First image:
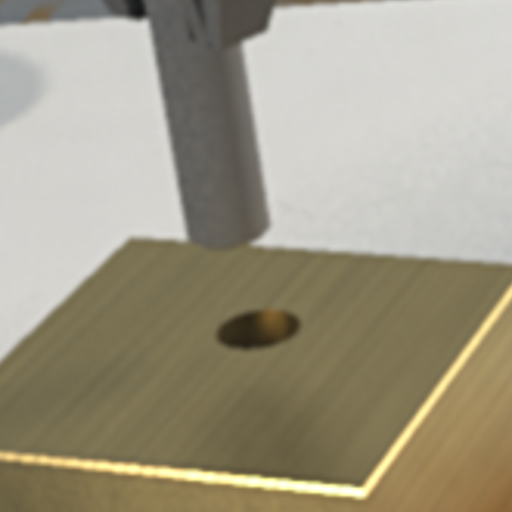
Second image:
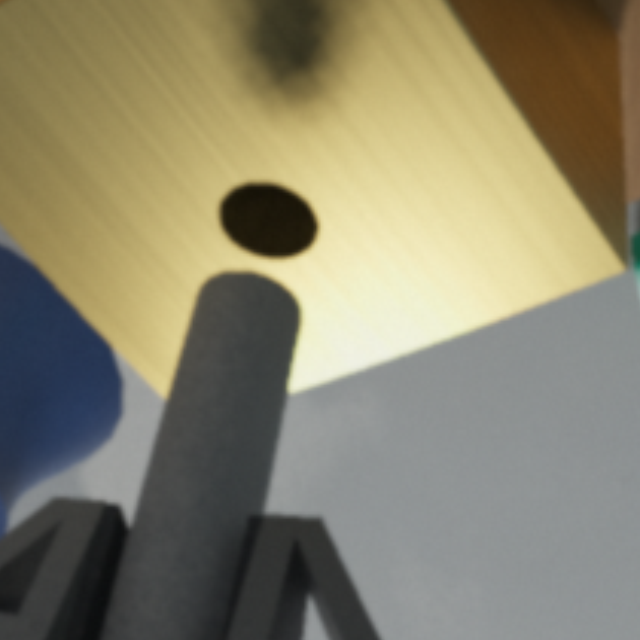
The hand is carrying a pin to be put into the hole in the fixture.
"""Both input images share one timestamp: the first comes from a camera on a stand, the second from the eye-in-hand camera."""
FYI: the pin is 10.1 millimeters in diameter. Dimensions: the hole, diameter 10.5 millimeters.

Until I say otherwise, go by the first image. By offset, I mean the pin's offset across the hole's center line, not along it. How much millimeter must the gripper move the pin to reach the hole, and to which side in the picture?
1 mm to the right
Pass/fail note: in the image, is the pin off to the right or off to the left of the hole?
Off to the left
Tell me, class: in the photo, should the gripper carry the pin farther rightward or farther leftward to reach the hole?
It should carry it farther rightward.
